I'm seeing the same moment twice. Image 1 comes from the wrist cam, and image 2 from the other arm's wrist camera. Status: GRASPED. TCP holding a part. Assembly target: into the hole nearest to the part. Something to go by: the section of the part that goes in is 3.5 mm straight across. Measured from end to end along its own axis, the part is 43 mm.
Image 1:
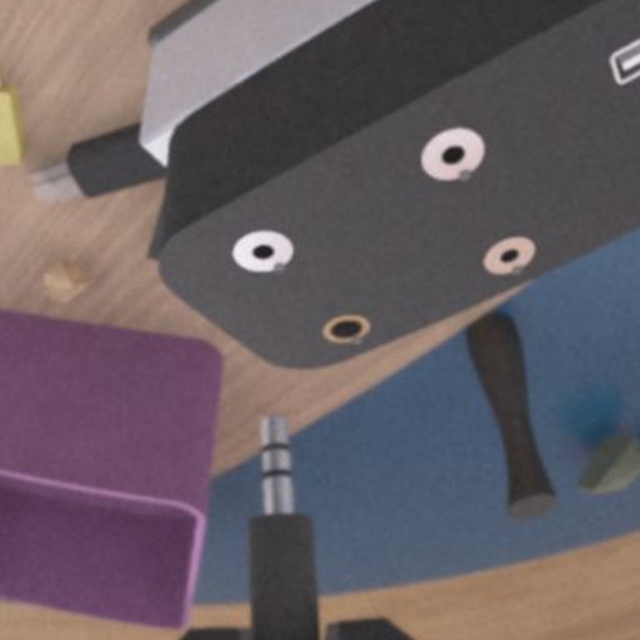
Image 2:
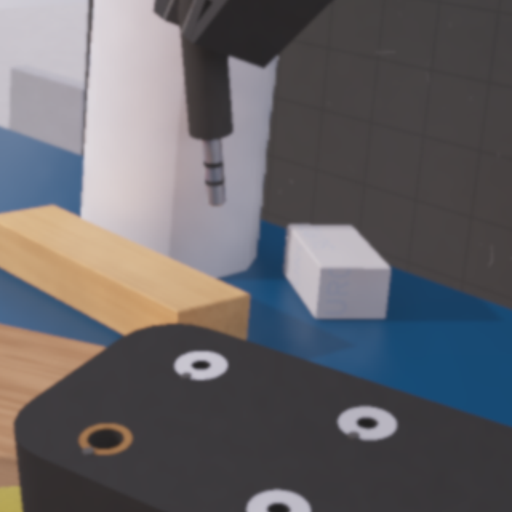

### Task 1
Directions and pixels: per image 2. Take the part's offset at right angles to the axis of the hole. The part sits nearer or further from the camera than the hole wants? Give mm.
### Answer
Further, 1.7 mm.
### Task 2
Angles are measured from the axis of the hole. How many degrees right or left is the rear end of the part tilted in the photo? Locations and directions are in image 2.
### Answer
3° left.
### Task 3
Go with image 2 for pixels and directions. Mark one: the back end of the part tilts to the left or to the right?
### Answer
left
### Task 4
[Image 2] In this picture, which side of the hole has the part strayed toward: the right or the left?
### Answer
It has strayed toward the right.
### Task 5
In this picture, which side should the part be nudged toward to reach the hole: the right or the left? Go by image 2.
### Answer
It should be nudged toward the left.
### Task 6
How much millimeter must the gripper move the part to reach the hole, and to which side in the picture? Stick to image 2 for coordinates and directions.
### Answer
3.8 mm to the left
